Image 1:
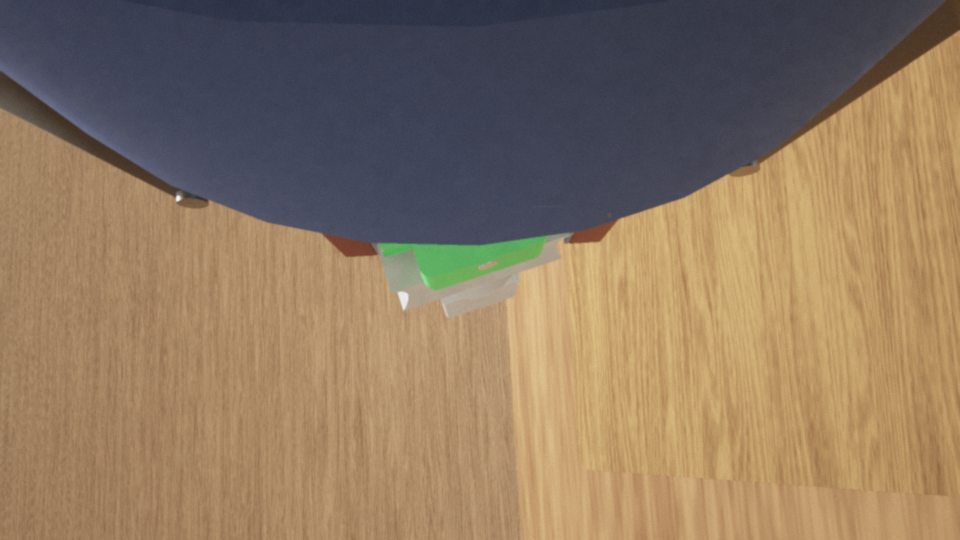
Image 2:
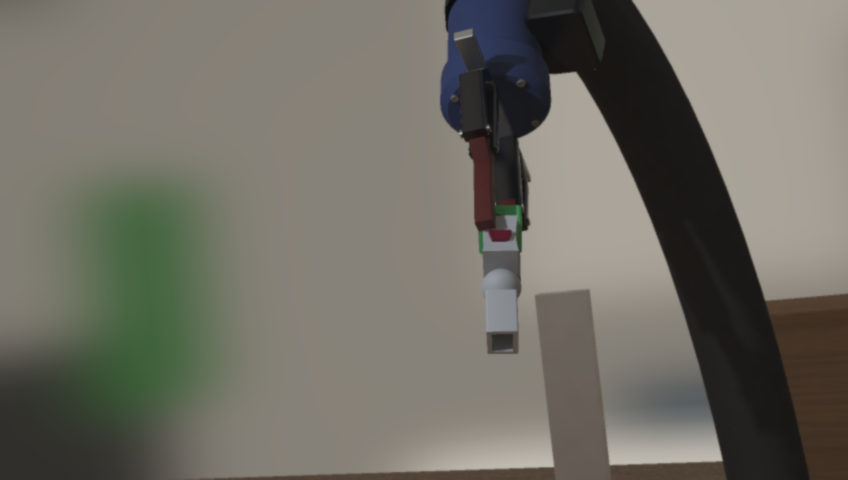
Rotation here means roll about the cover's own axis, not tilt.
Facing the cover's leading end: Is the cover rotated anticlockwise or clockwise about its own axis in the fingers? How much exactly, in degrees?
Clockwise, 15°
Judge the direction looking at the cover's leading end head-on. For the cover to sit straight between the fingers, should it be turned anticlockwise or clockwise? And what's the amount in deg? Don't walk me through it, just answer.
Anticlockwise, 15°
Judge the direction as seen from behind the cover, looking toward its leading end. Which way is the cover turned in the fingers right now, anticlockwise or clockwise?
Anticlockwise
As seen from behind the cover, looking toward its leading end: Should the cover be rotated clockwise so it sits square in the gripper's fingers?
Yes
